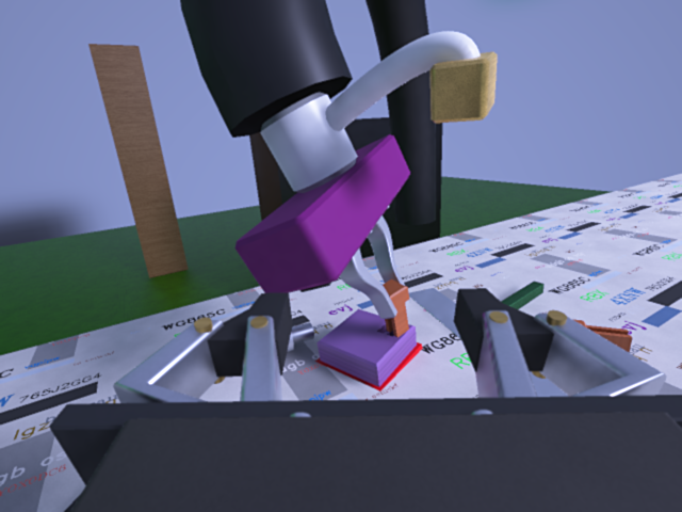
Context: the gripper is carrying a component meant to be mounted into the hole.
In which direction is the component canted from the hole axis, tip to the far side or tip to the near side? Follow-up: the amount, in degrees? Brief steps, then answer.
If it were straight, the component would be seen about 55° from end-on
It's seen about 49° from end-on
Its tail end leans 55 - 49 = 6° to the near side, so its tip points to the far side
So: far side, 6 degrees
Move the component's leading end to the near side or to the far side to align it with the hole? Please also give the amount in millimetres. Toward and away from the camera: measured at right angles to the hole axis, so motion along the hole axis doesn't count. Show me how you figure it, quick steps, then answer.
Tip at x=397, y=330, hole at x=389, y=329
Gap along the axis ≈ 1.9 mm
Pushed straight in, it lands at x=398, y=332
Its miss has a component of 3.5 px to the near side
Scale that way ≈ 0.83 px/mm
Offset = 3.5 / 0.83 = 4.2 mm
So: far side, 4.2 mm
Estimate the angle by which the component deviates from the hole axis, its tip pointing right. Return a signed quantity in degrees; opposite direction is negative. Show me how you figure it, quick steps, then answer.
Tip at x=397, y=330
30 mm back along its center line: x=392, y=295
If it were straight, that would be at x=395, y=292
The difference has a component of 3.2 px left
At about 1.51 px/mm, that's 3.2 / 1.51 = 2.1 mm
Its tail end leans asin(2.1 / 30) = 4° that way, so its tip points right
So: 4
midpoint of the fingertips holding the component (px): x=395, y=305
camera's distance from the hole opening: 26.7 cm
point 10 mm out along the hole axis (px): x=388, y=317
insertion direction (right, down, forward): [0.12, 0.91, 0.39]
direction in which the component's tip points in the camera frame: [0.20, 0.86, 0.47]
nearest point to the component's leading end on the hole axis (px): x=389, y=326
